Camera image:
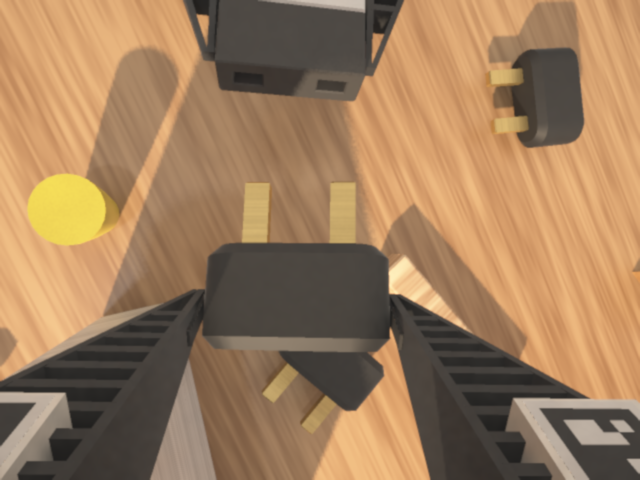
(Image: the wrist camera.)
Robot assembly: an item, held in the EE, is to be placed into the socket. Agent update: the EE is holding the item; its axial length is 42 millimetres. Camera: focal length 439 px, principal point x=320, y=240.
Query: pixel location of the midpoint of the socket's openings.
x=290, y=83
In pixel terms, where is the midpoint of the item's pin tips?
x=300, y=183
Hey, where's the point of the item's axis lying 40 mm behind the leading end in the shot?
x=296, y=340
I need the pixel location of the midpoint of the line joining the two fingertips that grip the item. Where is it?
x=297, y=298
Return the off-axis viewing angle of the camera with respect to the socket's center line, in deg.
58°
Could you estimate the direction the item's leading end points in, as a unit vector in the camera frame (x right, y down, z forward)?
[0.02, -0.98, 0.21]
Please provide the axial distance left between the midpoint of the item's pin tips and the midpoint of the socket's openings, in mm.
26.2 mm
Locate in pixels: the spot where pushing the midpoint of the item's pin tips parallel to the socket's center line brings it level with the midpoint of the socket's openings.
x=303, y=92
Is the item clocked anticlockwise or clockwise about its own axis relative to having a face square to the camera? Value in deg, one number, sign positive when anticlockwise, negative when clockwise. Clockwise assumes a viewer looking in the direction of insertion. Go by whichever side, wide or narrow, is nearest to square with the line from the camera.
7
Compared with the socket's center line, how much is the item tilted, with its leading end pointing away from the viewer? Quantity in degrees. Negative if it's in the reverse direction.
0
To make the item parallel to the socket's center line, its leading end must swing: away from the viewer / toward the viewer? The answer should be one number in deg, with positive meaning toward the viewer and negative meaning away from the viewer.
0
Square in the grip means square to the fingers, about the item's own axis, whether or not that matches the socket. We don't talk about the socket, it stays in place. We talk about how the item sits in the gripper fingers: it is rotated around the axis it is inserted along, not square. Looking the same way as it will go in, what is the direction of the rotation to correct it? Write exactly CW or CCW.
CW
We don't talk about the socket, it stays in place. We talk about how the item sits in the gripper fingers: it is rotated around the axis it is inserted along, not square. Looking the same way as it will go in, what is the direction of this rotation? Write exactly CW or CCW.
CCW
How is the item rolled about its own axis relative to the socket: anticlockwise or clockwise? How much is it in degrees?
Anticlockwise, 11°
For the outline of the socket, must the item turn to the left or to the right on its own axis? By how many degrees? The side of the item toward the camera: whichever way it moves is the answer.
Right, 11°
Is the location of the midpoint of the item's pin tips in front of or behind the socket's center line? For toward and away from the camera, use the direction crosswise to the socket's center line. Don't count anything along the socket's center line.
Behind
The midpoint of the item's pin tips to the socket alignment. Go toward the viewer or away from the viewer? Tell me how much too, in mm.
Toward, 4.3 mm
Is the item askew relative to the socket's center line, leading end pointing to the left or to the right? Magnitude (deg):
0°
